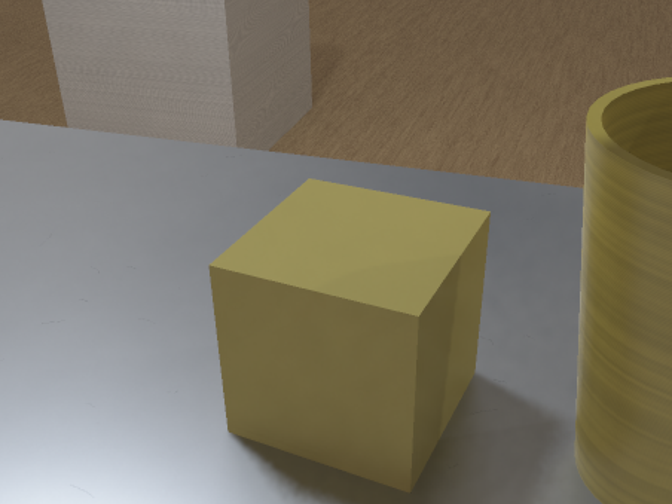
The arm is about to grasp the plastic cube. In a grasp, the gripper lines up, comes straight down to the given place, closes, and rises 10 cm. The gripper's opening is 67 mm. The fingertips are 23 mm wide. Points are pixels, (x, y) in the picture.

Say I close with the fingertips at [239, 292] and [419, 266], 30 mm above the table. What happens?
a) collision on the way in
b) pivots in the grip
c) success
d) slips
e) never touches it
d
